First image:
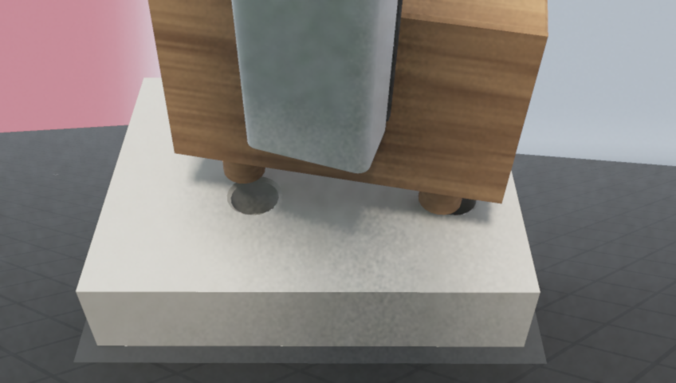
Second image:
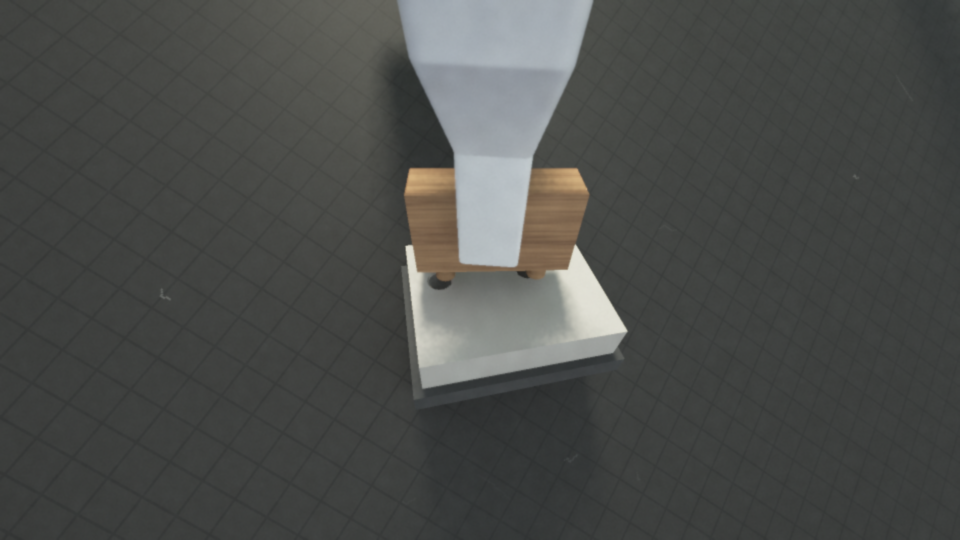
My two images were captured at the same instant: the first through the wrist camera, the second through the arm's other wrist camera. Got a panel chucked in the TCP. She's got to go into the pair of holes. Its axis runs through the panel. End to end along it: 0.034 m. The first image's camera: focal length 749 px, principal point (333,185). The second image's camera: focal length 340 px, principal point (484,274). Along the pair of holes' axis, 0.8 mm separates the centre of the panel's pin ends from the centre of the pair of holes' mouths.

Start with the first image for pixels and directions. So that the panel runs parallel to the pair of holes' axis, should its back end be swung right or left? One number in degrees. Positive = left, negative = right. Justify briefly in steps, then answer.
Leading end at (340,186)
10 mm back along its center line: (342,135)
If it were straight, that would be at (340,134)
The difference has a component of 2.5 px right
At about 7.28 px/mm, that's 2.5 / 7.28 = 0.3 mm
Its back end leans asin(0.3 / 10) = 2° that way, so its leading end points left
Answer: 2

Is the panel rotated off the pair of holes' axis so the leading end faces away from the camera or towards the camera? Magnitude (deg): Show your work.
If it were straight, the panel would be seen about 46° from end-on
It's seen about 44° from end-on
Its back end leans 46 - 44 = 2° towards the camera, so its leading end points away from the camera
Answer: away, 2°

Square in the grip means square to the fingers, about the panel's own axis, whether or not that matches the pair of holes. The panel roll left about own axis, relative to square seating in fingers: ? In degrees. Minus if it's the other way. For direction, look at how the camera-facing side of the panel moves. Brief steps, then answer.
Across its leading end, its midline runs from (225,168) to (459,204)
Square in the fingers, that would run from (230,158) to (457,215)
So it's rolled about 7° right
Answer: -7

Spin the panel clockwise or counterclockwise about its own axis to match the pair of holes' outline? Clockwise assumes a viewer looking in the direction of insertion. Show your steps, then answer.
Across its leading end, its midline runs from (225,168) to (459,204)
Matched to the pair of holes, that would run from (221,183) to (459,189)
So it's rolled about 10° clockwise
Answer: counterclockwise

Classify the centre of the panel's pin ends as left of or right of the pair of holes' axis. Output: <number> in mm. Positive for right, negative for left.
-1.9

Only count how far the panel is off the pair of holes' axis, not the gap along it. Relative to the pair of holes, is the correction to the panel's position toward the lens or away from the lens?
Toward the lens

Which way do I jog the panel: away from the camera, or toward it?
toward
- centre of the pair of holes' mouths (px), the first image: (353,195)
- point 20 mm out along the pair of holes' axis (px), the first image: (355,84)
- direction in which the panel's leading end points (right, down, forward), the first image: [-0.03, 0.70, 0.72]
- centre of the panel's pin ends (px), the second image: (490,274)
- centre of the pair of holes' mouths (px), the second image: (484,274)
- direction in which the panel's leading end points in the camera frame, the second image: [-0.03, 0.70, 0.72]
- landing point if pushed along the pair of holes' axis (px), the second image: (490,276)
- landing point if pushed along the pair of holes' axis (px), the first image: (340,190)
